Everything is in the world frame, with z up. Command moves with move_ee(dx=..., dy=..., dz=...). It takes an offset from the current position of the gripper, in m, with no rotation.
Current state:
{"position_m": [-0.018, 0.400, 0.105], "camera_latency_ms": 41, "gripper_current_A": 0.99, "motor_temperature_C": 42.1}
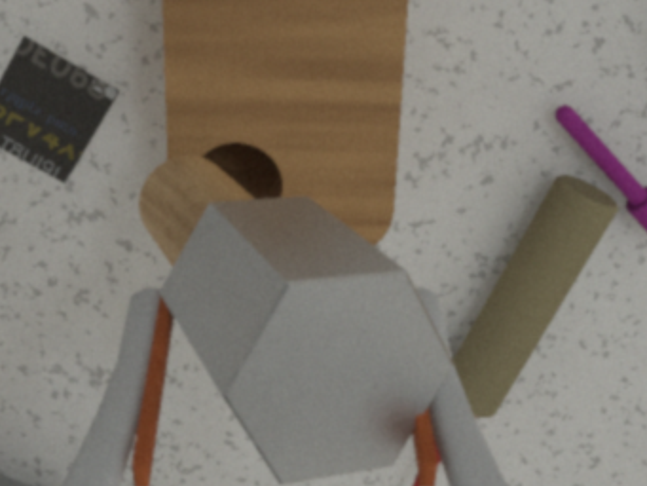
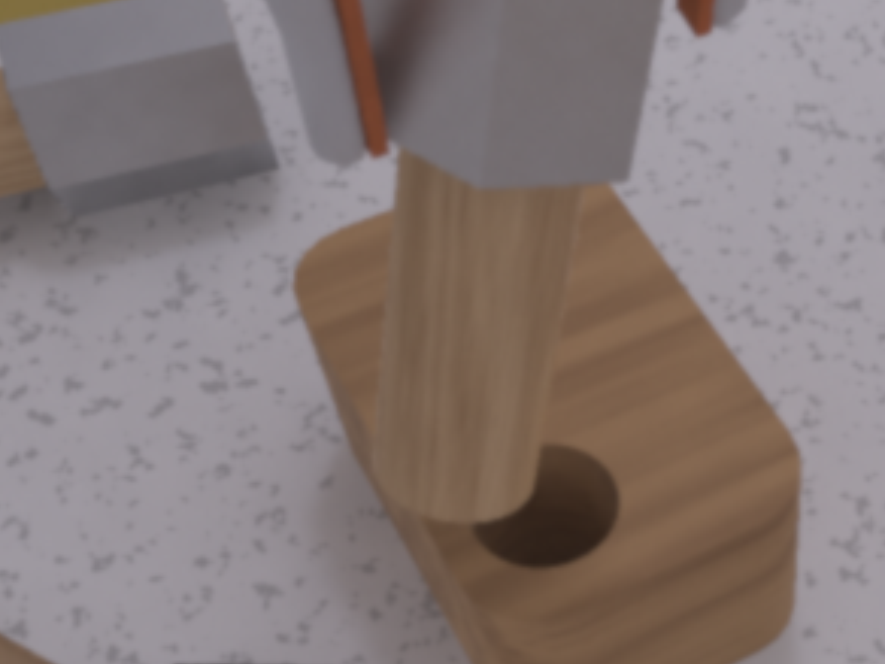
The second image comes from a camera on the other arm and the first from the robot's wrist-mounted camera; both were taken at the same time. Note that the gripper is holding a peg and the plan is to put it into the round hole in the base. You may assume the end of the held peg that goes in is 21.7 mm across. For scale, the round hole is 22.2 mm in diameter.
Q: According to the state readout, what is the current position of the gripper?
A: [-0.018, 0.400, 0.105]
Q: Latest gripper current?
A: 0.99 A
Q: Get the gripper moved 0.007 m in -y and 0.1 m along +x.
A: move_ee(dx=0.100, dy=-0.007, dz=0.000)
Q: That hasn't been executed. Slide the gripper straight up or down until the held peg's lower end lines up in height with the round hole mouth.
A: move_ee(dx=0.000, dy=0.000, dz=-0.014)
